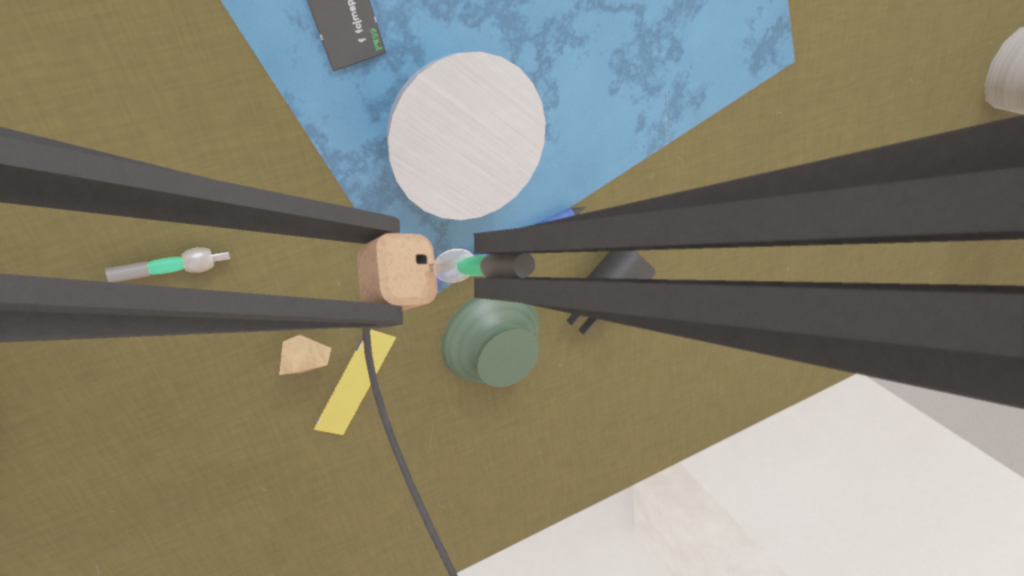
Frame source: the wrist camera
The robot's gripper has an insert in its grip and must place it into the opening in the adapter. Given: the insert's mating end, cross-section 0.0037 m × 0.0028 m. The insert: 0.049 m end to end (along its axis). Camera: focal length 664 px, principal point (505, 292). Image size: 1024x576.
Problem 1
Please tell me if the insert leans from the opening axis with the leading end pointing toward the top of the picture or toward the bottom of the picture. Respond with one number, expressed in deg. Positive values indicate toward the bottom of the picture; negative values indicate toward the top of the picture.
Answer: -9
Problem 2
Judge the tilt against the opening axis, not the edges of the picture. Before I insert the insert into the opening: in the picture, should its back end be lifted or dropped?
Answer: Lifted
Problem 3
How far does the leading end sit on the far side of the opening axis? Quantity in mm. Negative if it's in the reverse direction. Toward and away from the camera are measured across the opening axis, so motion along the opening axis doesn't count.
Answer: +1.3
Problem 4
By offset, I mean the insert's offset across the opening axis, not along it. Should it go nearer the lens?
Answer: Yes
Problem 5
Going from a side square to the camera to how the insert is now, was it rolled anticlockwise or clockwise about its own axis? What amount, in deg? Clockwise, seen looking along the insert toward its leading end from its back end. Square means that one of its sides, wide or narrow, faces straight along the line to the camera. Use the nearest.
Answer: Anticlockwise, 29 degrees
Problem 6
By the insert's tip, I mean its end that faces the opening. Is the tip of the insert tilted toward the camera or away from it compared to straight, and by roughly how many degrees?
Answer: Away from the camera, 8°
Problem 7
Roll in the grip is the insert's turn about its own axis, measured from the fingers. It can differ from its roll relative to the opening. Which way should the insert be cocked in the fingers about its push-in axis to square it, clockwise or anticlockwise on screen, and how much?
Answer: clockwise, 29°
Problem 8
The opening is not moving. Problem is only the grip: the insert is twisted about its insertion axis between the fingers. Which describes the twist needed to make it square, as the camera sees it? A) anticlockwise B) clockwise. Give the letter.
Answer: B
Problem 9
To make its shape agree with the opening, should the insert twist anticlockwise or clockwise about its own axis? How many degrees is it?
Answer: Clockwise, 29 degrees
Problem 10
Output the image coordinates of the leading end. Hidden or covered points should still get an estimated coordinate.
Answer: (434, 265)
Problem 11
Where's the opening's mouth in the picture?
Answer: (421, 259)
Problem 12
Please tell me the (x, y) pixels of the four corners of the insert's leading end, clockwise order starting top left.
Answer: (427, 264), (437, 258), (441, 266), (431, 272)
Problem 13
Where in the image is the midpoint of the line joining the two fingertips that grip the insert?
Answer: (491, 265)
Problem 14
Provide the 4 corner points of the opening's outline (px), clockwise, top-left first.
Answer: (415, 254), (426, 254), (428, 264), (416, 264)
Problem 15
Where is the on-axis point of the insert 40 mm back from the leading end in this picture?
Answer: (504, 265)
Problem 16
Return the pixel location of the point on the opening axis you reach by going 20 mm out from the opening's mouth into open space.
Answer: (456, 245)
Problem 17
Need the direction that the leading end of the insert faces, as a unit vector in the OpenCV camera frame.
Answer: [-0.54, -0.03, 0.84]
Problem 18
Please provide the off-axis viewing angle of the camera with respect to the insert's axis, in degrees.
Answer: 27 degrees
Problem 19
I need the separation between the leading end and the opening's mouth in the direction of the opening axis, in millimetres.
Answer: 3.3 mm
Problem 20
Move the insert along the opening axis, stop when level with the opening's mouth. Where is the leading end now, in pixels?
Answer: (428, 267)
